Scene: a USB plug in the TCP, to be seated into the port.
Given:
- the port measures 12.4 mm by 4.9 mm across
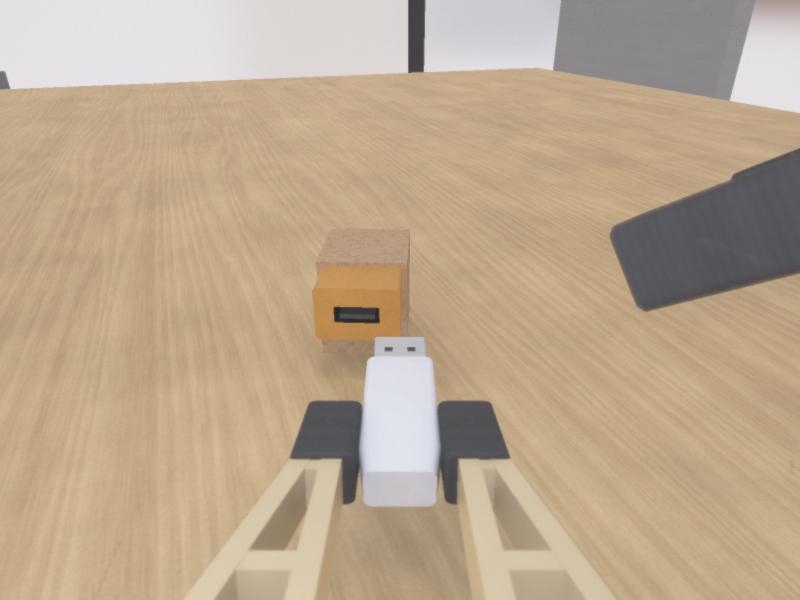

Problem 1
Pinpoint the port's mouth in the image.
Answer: [356, 315]
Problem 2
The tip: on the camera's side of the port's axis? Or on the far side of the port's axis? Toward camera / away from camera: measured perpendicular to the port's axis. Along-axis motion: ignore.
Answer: camera's side
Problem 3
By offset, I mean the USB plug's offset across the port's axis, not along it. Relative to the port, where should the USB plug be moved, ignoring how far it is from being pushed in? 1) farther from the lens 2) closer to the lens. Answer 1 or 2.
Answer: 1
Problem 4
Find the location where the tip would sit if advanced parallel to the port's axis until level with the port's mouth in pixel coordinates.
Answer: [402, 312]
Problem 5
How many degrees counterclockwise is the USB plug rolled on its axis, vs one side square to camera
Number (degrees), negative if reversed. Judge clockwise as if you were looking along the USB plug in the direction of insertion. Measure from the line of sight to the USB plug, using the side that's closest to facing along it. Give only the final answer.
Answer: 0.0
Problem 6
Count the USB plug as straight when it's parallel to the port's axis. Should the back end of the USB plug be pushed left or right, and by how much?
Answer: Left, 2.7°
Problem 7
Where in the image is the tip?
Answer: [399, 344]
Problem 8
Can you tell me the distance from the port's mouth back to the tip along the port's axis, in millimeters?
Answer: 15.8 mm
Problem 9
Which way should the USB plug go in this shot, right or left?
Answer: It should go left.
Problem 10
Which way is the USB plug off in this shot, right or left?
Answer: It's off to the right.
